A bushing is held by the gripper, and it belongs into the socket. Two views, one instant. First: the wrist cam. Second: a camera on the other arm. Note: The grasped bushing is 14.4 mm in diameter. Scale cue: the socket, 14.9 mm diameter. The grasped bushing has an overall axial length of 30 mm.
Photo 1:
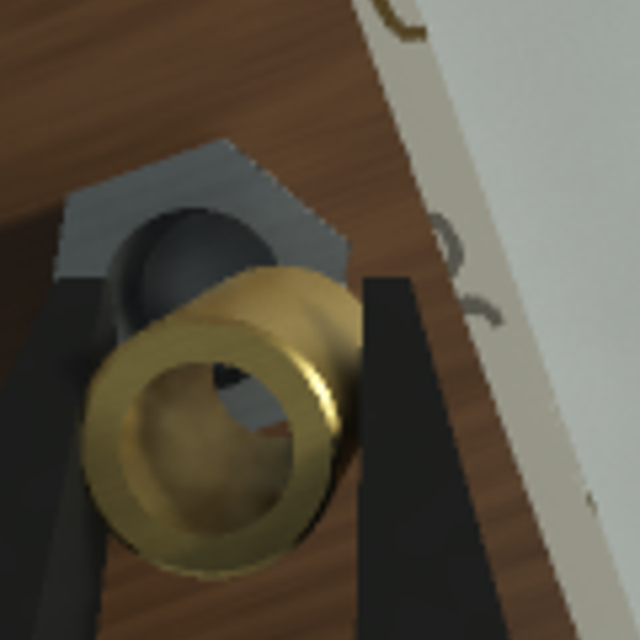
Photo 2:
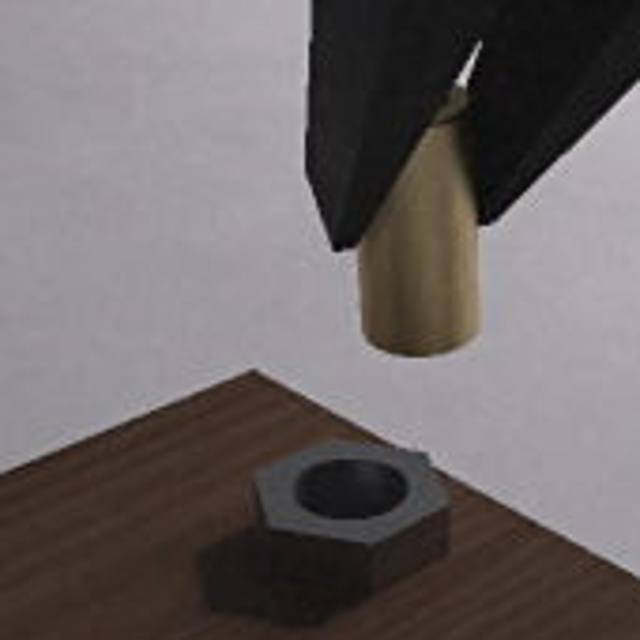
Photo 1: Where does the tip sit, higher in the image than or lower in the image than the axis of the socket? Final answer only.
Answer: lower

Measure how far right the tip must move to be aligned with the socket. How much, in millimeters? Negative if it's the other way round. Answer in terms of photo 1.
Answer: -8.1

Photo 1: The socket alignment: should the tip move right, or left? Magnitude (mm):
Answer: left, 8.1 mm

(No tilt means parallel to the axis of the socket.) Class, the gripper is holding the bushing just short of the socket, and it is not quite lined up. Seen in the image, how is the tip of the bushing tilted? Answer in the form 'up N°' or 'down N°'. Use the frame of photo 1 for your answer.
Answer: up 4°

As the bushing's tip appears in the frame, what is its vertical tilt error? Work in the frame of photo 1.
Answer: Tip tilted up

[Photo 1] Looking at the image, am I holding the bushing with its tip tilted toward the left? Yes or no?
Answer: No

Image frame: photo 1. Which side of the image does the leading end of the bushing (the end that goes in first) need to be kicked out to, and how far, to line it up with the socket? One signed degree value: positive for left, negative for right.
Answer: 4°
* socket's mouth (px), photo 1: (194, 301)
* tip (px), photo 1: (280, 370)
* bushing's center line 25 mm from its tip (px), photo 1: (221, 433)
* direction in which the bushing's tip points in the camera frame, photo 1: [0.08, -0.14, 0.99]
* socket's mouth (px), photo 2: (350, 488)
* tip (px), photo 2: (421, 325)
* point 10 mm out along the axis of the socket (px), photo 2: (349, 419)
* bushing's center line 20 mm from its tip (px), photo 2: (413, 178)
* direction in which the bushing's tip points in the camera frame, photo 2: [0.04, 0.85, 0.52]
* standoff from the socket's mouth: 23.1 mm
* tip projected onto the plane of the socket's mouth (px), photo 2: (421, 488)
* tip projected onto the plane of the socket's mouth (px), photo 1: (296, 348)

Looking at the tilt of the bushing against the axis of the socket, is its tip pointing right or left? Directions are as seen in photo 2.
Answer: right

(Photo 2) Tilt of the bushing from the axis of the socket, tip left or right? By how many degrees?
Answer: right, 3°
